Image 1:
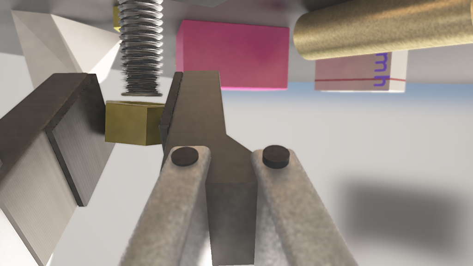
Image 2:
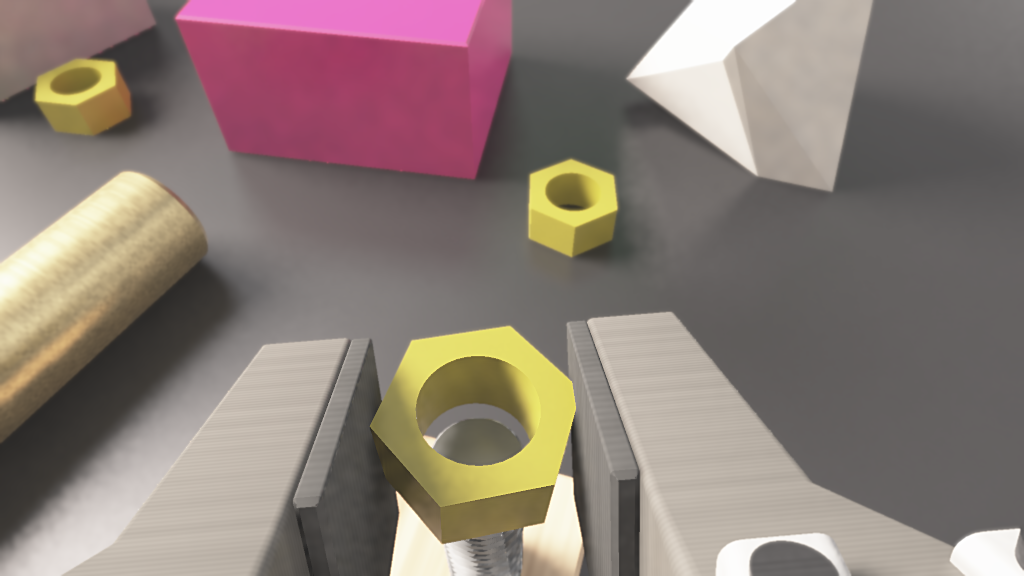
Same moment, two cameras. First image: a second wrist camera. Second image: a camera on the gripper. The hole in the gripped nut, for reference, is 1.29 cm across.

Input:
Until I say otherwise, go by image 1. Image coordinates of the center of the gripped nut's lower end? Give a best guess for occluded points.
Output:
[142, 103]

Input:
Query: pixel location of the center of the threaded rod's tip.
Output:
[142, 96]

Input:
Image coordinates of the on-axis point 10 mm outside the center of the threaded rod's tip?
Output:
[142, 131]

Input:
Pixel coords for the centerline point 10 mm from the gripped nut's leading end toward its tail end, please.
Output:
[141, 138]

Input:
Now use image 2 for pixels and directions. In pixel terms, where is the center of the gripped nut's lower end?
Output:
[476, 452]

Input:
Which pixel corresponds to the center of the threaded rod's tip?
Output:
[476, 460]

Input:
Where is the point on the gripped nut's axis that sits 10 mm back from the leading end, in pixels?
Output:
[478, 408]

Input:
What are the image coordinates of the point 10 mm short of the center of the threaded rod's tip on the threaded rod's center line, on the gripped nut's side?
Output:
[473, 419]

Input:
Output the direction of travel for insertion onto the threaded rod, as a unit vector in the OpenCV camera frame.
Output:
[0.00, 0.63, 0.78]

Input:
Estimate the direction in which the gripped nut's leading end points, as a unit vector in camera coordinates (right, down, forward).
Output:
[-0.06, 0.64, 0.77]

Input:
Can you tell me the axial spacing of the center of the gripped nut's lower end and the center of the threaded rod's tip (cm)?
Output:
0.20 cm

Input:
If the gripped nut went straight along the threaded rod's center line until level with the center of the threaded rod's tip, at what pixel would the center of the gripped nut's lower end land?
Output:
[476, 460]

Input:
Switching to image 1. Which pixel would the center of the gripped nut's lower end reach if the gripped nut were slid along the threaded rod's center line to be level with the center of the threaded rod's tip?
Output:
[142, 96]

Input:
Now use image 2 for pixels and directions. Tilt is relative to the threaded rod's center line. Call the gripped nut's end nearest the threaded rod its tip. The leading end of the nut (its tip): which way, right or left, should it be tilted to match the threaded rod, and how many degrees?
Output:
Right, 3°

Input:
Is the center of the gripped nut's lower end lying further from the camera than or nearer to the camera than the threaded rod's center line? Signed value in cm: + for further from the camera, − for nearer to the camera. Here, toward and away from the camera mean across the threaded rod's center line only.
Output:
0.00
